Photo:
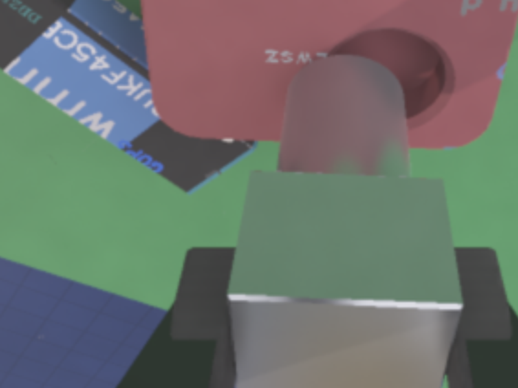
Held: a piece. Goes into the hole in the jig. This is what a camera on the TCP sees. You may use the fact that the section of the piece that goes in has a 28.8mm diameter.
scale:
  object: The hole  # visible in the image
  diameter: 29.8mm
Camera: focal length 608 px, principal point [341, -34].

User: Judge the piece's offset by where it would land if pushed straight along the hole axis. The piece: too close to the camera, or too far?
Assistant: Too far

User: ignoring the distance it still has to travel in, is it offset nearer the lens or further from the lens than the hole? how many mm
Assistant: further from the lens, 3 mm

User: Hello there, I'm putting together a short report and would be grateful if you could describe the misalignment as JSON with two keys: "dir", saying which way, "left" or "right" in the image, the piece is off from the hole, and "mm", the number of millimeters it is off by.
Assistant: {"dir": "left", "mm": 10}

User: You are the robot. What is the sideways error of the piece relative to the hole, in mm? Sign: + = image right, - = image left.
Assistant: -10 mm

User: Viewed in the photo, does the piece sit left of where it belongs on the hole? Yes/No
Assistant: Yes
